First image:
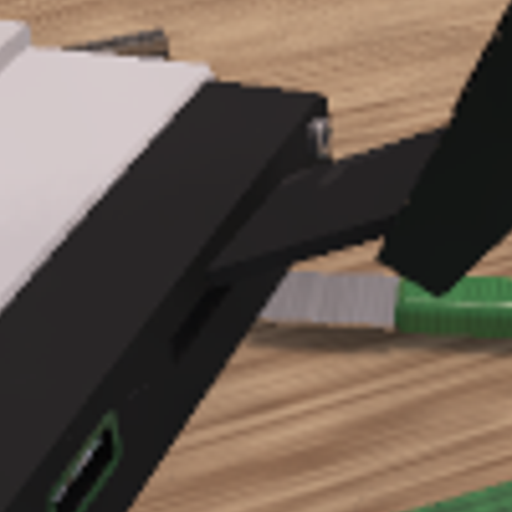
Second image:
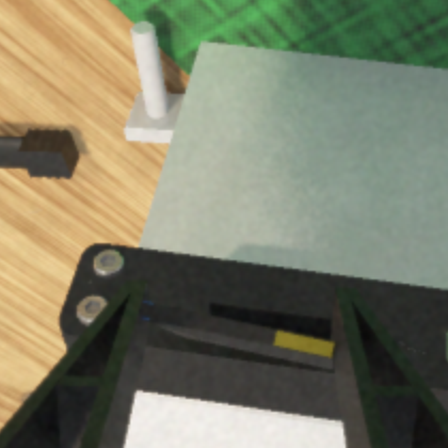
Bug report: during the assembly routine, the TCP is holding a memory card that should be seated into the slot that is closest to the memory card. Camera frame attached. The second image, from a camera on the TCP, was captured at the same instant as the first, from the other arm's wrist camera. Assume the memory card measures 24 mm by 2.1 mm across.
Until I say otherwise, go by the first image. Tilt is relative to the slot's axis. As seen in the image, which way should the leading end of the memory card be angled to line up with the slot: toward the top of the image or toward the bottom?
top
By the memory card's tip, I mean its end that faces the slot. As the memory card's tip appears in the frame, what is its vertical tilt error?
Tip tilted down
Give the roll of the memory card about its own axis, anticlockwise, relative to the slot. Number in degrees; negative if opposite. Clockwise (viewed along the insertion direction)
-5
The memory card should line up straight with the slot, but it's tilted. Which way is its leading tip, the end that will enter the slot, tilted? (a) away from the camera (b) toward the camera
a
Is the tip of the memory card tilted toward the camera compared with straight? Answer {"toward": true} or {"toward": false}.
{"toward": false}
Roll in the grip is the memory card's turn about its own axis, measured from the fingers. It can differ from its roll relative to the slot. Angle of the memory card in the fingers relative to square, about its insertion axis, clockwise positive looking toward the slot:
+11°
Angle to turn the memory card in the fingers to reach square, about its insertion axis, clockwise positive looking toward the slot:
-11°
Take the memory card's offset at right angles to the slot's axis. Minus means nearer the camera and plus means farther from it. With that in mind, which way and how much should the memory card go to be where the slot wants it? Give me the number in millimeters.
+1.5 mm
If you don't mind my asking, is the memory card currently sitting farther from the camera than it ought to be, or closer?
closer
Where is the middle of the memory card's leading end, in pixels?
[250, 229]
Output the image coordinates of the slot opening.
[219, 288]
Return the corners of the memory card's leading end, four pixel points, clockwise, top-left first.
[284, 177], [292, 191], [211, 288], [202, 272]
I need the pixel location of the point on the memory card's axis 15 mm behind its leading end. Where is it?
[360, 195]
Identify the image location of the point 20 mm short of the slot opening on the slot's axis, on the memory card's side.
[381, 320]
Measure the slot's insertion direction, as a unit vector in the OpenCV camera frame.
[-0.89, -0.24, 0.38]
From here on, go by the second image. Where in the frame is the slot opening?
[285, 323]
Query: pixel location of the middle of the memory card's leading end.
[259, 346]
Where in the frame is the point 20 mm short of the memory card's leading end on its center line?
[246, 337]
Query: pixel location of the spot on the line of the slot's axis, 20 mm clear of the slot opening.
[291, 251]
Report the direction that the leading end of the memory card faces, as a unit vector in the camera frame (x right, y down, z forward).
[0.10, 0.25, 0.96]
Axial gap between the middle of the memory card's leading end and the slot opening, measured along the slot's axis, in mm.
3.1 mm
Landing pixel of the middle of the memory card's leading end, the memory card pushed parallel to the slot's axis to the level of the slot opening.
[259, 356]
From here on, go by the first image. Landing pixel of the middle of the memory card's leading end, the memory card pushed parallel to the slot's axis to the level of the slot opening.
[225, 225]
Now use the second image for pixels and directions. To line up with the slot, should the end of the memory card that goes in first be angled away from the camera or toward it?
toward
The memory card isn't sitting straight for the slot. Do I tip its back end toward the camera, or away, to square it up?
Away
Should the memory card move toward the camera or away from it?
away
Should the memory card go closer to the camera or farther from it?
Farther
